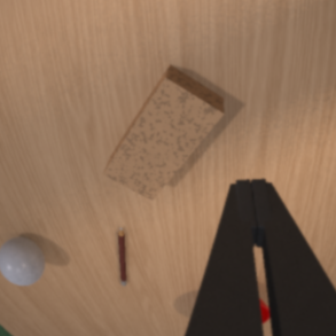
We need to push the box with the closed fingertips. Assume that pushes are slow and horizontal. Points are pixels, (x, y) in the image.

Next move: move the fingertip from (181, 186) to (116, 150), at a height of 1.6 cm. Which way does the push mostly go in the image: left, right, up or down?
left

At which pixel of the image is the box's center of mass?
(159, 138)

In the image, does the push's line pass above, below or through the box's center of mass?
Below it

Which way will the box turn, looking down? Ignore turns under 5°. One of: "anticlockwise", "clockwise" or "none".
clockwise
